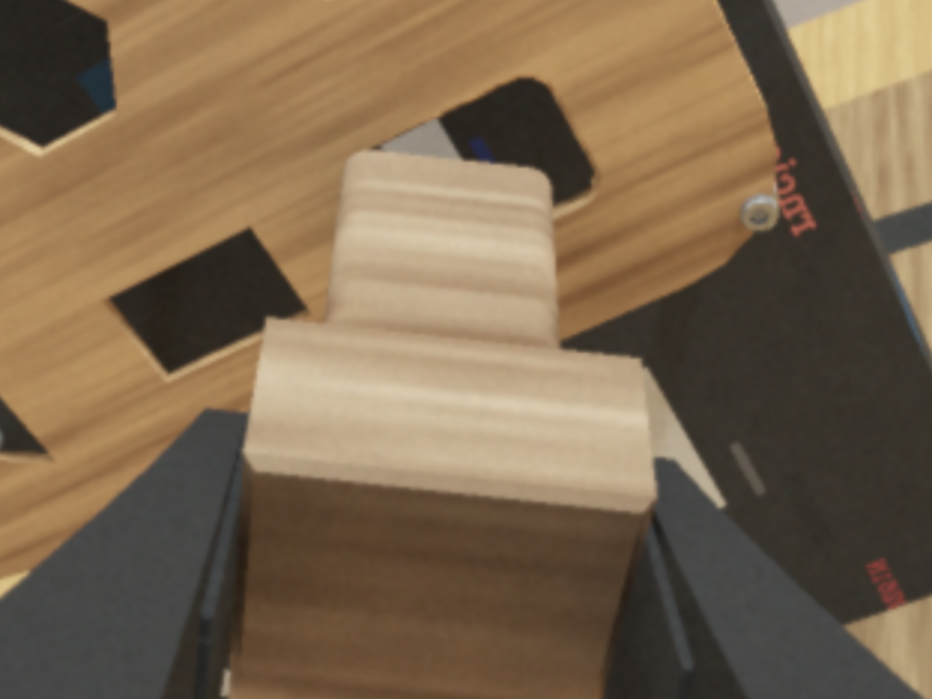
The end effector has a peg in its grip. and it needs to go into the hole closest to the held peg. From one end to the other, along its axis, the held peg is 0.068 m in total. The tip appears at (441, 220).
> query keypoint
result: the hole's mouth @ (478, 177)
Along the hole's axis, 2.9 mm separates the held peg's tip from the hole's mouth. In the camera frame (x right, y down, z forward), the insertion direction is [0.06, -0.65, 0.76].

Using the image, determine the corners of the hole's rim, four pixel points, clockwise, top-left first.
(350, 163), (538, 69), (604, 190), (423, 274)
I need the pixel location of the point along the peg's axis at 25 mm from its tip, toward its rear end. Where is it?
(436, 344)
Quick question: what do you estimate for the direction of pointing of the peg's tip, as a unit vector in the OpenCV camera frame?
[0.06, -0.65, 0.76]
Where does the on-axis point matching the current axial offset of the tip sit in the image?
(477, 189)
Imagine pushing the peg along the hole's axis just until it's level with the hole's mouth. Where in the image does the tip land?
(441, 207)
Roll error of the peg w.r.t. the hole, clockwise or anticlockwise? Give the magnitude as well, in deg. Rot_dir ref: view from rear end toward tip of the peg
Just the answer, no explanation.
36 deg clockwise
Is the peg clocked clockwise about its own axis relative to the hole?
yes
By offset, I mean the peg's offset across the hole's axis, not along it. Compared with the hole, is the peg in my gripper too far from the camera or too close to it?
It's too far from the camera.
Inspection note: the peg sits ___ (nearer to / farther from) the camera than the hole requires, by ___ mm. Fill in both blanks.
Farther from, 4.1 mm
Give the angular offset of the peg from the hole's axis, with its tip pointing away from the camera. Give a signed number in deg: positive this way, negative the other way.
0
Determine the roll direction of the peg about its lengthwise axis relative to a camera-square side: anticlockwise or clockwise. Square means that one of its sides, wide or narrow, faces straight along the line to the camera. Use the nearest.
clockwise
